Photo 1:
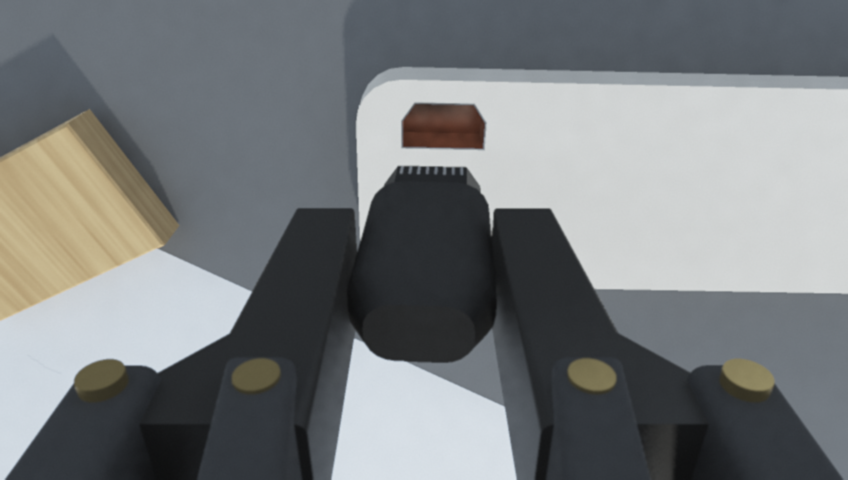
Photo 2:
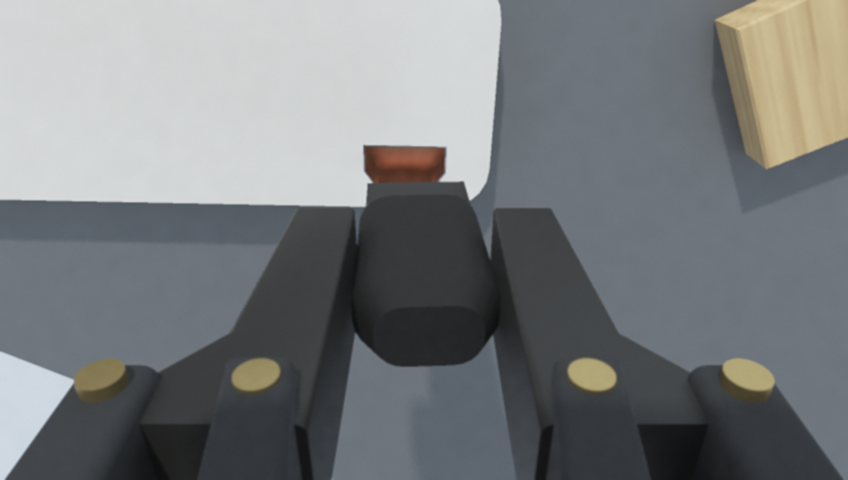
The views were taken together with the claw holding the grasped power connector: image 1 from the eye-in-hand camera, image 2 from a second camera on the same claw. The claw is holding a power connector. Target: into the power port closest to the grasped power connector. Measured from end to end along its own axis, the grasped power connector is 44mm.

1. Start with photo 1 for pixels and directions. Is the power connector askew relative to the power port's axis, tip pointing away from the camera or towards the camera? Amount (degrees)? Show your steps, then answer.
If it were straight, the power connector would be seen about 25° from end-on
It's seen about 27° from end-on
Its rear end leans 27 - 25 = 2° away from the camera, so its tip points towards the camera
=> Towards, 2 degrees

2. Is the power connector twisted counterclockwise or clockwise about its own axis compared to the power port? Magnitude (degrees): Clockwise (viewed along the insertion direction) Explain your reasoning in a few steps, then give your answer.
Across its tip, its midline runs from x=384, y=188 to x=480, y=190
Matched to the power port, that would run from x=384, y=187 to x=480, y=191
So it's rolled about 1° counterclockwise
=> Counterclockwise, 1 degree

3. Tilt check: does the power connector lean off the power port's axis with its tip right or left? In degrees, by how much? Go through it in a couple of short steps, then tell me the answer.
Tip at x=432, y=189
30 mm back along its center line: x=424, y=275
If it were straight, that would be at x=434, y=269
The difference has a component of 10.6 px left
At about 6.36 px/mm, that's 10.6 / 6.36 = 1.7 mm
Its rear end leans asin(1.7 / 30) = 3° that way, so its tip points right
=> Right, 3 degrees

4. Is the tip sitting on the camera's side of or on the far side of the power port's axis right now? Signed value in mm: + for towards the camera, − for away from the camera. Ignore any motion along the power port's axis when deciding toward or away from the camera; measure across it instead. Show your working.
Photo 1: tip at x=432, y=189, power port at x=443, y=126
Photo 2: tip at x=415, y=205, power port at x=404, y=167
Let g be the gap along the axis, d the offset away from photo 1's camera, and s the offset to the right in photo 1
s ≈ -3.3 mm
In photo 1 it looks 12.0 mm out along the axis: 0.33 g + 0.94 d + 0.03 s = 12.0
In photo 2 it looks 7.4 mm out along the axis: 0.39 g - 0.91 d + 0.13 s = 7.4
Solving: g = 27.5 mm, d = 3.2 mm
=> -3.2
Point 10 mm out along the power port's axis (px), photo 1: x=444, y=141
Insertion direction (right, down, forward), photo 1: [0.00, -0.49, 0.87]
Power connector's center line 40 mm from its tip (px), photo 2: x=427, y=319
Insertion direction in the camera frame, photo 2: [0.00, -0.49, 0.87]
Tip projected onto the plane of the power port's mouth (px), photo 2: x=417, y=154
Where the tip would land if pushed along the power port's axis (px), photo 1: x=430, y=140

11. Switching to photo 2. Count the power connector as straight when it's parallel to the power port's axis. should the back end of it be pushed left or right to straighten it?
left

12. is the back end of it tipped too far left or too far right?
right

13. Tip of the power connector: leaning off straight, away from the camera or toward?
Away
